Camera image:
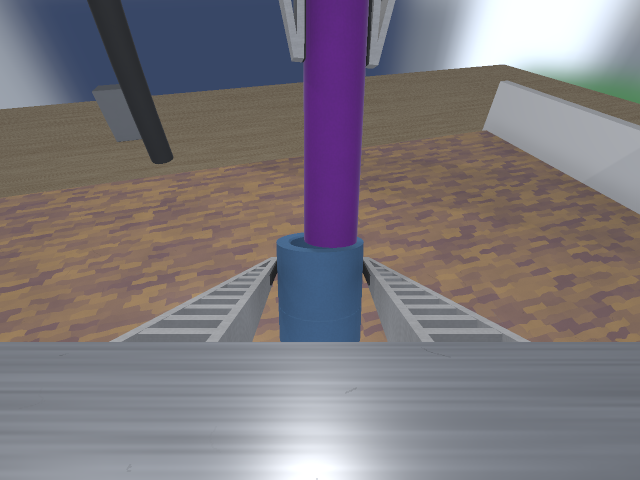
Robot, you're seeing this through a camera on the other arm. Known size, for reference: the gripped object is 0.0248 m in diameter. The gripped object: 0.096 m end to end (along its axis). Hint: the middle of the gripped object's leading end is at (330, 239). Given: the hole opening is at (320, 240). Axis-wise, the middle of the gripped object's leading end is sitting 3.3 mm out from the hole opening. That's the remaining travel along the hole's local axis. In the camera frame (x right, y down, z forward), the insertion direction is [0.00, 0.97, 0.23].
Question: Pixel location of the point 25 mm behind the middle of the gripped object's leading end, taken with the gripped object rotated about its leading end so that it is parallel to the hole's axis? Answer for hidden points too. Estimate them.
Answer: (330, 185)
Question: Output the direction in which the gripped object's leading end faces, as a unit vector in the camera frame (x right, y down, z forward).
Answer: [-0.01, 0.96, 0.28]
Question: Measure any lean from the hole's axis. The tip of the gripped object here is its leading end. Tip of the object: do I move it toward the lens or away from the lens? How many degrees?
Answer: Toward the lens, 3°
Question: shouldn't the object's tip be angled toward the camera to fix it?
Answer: yes
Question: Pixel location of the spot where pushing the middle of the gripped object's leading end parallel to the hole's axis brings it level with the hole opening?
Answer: (330, 246)
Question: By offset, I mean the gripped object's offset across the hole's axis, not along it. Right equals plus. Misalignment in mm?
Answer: 5 mm
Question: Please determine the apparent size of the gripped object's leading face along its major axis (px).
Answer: 53
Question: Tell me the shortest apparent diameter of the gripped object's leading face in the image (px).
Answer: 15
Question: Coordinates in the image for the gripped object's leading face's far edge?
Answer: (330, 233)
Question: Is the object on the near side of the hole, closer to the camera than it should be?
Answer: Yes
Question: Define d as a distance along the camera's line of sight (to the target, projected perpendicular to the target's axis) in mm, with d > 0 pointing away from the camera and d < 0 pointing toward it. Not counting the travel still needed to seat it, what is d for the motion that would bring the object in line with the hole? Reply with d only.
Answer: 12
